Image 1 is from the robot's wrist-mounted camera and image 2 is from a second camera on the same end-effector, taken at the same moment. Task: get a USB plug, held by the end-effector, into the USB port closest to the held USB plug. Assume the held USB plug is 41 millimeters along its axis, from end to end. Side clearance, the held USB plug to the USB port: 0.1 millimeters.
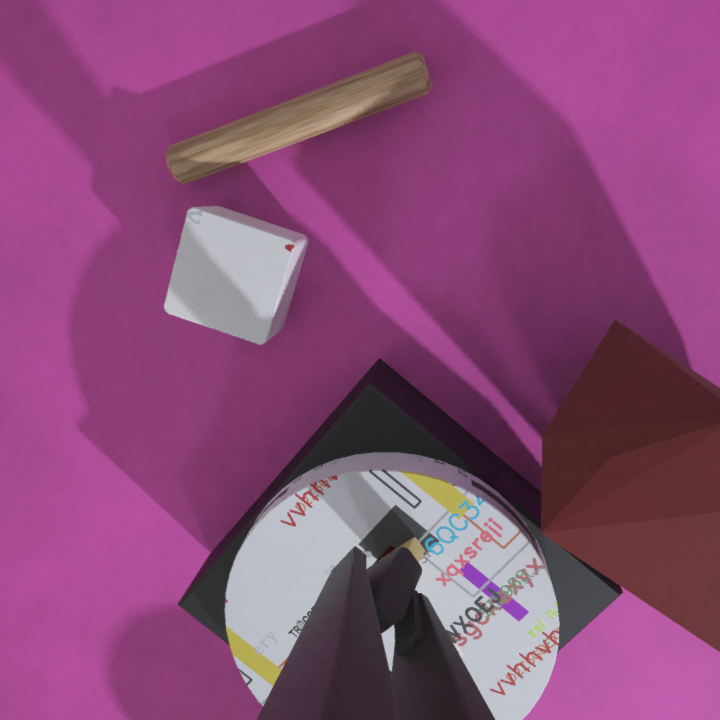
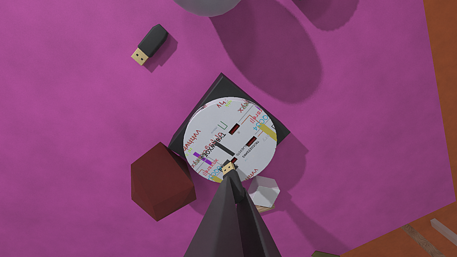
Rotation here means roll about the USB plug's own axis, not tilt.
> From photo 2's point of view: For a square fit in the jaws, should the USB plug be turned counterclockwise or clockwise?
counterclockwise
